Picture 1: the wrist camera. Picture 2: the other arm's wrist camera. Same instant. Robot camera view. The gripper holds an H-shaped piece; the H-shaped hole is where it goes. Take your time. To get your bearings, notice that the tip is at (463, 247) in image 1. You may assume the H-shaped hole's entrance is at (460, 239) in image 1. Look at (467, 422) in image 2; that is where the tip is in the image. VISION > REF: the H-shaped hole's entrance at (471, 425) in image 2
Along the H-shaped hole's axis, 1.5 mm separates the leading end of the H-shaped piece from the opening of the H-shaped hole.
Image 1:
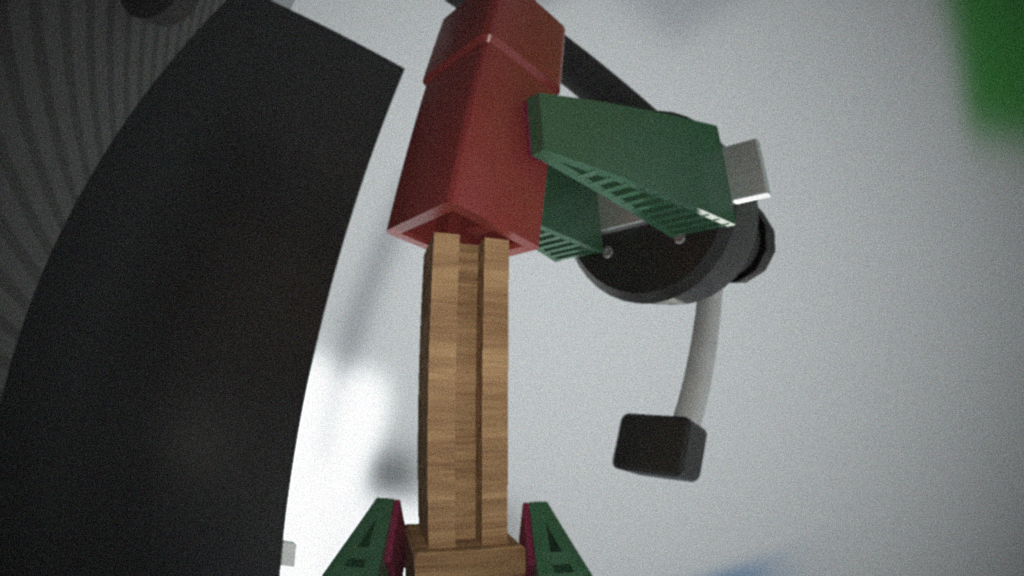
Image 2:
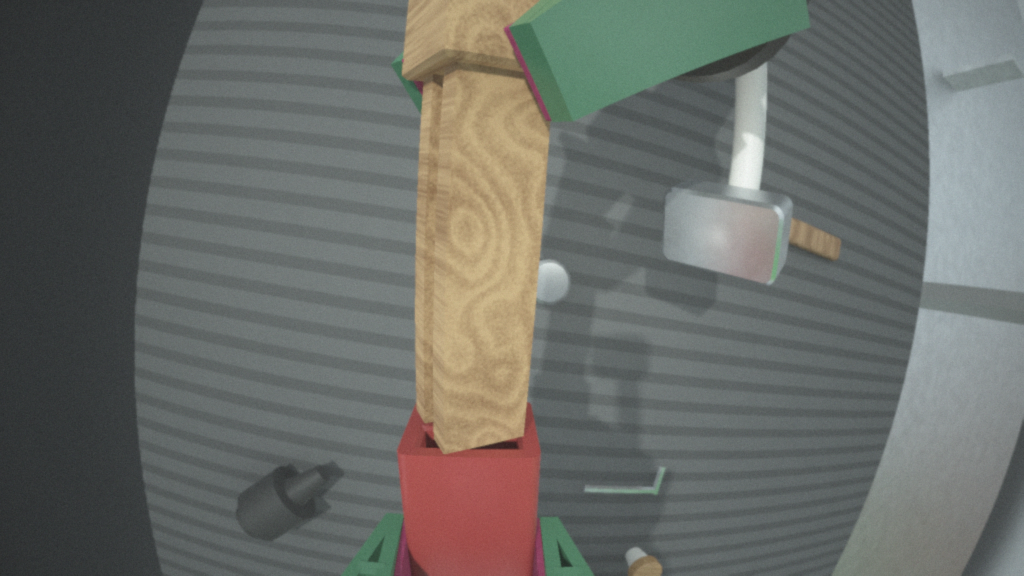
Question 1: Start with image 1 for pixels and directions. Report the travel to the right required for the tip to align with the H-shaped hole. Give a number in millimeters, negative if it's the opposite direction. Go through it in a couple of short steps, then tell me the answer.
Tip at (463, 247), H-shaped hole at (460, 239)
Gap along the axis ≈ 1.5 mm
Pushed straight in, it lands at (464, 242)
Its miss has a component of 4.7 px to the right
Scale that way ≈ 4.0 px/mm
Offset = 4.7 / 4.0 = 1.2 mm
So: -1.2

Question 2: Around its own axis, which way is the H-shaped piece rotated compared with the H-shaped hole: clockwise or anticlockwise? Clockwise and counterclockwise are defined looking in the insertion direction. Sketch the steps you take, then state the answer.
Across its tip, its midline runs from (428, 244) to (498, 251)
Matched to the H-shaped hole, that would run from (434, 239) to (490, 255)
So it's rolled about 26° anticlockwise
So: anticlockwise

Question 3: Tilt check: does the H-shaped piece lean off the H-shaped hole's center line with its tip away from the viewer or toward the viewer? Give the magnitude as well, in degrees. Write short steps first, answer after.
If it were straight, the H-shaped piece would be seen about 69° from end-on
It's seen about 71° from end-on
Its tail end leans 71 - 69 = 2° away from the viewer, so its tip points toward the viewer
So: 2 degrees toward

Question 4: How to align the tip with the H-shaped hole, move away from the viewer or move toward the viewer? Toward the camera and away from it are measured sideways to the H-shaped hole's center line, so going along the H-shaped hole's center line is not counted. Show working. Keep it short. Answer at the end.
Image 1: tip at (463, 247), H-shaped hole at (460, 239)
Image 2: tip at (467, 422), H-shaped hole at (471, 425)
Let g be the gap along the axis, d the offset away from image 1's camera, and s the offset to the right in image 1
s ≈ 1.2 mm
In image 1 it looks 2.0 mm out along the axis: 0.93 g + 0.38 d = 2.0
In image 2 it looks -0.7 mm across the axis (right is positive): -0.85 d + 0.53 s = -0.7
Solving: g = 1.5 mm, d = 1.6 mm
So: toward

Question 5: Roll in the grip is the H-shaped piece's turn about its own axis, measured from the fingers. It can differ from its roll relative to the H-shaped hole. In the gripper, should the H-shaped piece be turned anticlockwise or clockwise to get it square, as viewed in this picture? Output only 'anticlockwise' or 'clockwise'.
anticlockwise

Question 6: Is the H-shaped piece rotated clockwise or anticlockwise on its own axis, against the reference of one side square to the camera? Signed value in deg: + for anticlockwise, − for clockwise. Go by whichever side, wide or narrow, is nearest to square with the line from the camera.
-12

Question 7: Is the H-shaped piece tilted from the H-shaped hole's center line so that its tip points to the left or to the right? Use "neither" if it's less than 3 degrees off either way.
left

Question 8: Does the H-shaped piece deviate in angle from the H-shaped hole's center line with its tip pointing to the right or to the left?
left
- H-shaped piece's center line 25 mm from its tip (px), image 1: (461, 348)
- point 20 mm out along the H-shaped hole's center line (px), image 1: (447, 317)
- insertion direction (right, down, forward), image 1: [0.12, -0.95, 0.27]
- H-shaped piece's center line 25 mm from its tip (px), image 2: (471, 315)
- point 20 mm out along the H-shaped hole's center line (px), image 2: (470, 339)
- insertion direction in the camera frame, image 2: [-0.02, 0.99, 0.17]
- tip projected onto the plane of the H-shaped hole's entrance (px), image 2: (468, 428)

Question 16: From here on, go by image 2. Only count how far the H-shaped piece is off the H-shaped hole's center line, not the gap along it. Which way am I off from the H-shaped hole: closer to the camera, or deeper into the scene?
Closer to the camera.

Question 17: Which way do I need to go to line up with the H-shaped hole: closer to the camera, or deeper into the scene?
Deeper into the scene.

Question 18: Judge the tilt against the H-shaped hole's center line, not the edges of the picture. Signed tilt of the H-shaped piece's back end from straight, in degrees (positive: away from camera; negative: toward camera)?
-7°

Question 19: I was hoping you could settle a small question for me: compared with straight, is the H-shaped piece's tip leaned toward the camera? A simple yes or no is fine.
No
